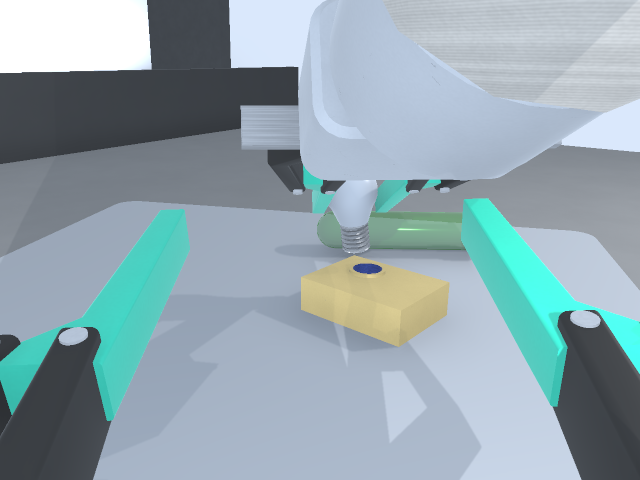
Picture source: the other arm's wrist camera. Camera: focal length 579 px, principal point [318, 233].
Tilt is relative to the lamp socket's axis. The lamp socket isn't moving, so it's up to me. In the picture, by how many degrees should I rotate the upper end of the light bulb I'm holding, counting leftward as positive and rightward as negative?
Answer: -7°
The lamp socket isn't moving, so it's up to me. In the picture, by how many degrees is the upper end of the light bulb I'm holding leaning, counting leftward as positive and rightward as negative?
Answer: 7°
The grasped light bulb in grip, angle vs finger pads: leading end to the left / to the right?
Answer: right
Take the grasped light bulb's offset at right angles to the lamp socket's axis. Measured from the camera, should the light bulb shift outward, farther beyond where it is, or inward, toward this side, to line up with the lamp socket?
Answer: Inward
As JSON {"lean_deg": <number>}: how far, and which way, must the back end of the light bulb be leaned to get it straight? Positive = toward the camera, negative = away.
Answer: {"lean_deg": -6}
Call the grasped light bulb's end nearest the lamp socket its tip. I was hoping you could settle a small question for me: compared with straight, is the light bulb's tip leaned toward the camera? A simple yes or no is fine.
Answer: No
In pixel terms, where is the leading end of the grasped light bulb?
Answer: [356, 247]
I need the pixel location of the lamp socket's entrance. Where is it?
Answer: [367, 268]
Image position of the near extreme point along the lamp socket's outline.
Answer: [367, 273]
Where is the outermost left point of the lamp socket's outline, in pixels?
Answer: [352, 267]
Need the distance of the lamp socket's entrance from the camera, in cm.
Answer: 34.5 cm
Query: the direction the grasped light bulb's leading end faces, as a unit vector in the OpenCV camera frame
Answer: [0.12, 0.91, 0.39]
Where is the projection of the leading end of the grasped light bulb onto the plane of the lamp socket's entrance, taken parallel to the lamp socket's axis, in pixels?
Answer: [355, 265]
